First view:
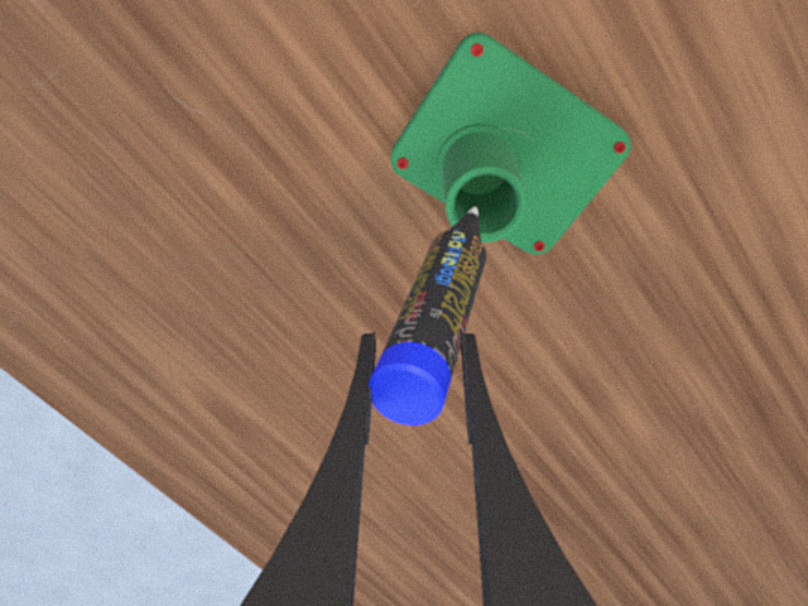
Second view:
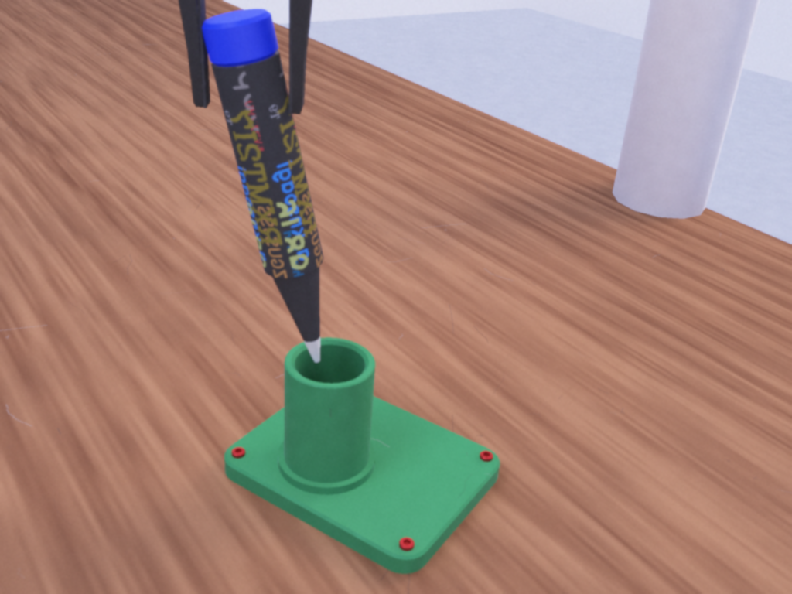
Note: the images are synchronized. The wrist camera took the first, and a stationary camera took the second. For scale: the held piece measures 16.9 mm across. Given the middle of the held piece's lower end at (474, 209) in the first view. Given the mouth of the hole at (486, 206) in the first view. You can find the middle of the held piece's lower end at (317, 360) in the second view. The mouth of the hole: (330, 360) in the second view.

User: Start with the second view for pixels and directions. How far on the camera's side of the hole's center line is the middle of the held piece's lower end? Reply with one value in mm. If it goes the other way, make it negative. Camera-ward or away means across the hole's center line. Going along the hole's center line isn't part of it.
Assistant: 1
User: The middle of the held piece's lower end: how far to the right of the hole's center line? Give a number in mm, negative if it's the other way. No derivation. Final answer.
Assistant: -4
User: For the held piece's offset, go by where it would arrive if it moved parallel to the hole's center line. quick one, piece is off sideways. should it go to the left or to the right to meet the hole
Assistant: to the right
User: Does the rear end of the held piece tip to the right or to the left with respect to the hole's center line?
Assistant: left
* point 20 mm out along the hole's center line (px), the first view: (491, 232)
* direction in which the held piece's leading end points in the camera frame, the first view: [0.22, -0.52, 0.83]
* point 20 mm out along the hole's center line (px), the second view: (332, 303)
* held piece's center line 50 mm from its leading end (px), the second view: (280, 207)
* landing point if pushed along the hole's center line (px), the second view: (317, 361)
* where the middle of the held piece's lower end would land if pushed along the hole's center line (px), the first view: (474, 208)
